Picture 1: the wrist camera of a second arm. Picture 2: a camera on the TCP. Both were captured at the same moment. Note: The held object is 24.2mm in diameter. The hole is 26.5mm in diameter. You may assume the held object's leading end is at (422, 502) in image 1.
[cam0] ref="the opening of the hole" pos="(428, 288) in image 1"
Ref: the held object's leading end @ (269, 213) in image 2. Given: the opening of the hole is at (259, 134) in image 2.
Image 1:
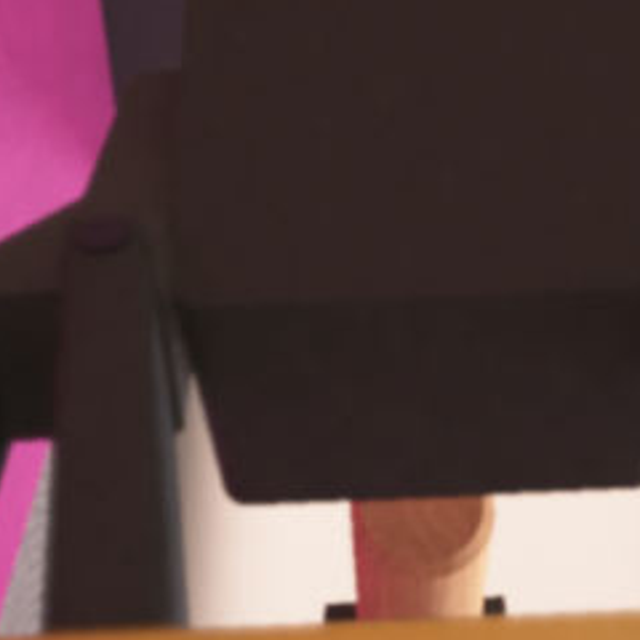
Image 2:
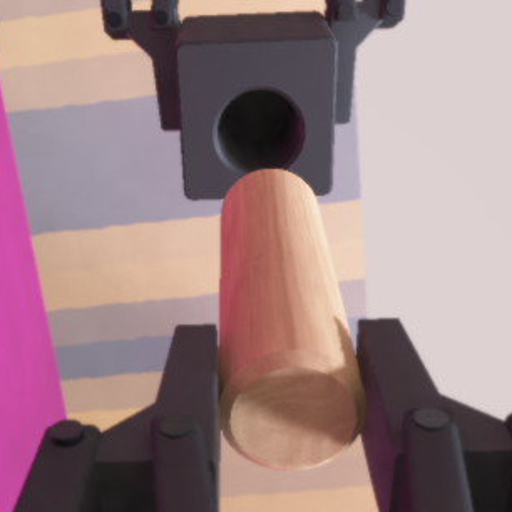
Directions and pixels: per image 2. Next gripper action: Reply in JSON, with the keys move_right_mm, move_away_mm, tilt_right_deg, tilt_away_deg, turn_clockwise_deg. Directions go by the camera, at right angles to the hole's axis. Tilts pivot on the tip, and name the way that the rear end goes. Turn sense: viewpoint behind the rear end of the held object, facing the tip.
{"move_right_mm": -0.1, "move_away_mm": -0.1, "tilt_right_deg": 0, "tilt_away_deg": 0, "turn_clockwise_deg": 0}

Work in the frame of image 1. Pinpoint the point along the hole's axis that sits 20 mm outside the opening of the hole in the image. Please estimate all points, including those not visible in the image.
(426, 366)

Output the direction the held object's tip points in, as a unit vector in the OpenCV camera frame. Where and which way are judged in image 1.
[-0.04, -0.61, -0.79]

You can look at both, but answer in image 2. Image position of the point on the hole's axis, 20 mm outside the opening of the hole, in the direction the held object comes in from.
(261, 154)

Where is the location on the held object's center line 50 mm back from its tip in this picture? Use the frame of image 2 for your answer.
(280, 310)

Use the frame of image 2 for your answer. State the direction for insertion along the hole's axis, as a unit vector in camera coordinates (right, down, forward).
[0.01, -0.57, 0.82]

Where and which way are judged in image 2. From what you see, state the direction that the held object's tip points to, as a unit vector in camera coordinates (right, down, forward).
[0.01, -0.57, 0.82]

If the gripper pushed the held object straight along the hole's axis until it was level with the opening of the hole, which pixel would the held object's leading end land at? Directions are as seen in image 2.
(259, 134)

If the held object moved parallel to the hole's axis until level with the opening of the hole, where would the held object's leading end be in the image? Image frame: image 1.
(429, 288)

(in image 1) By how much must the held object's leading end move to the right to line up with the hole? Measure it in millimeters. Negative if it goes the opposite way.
-0.1
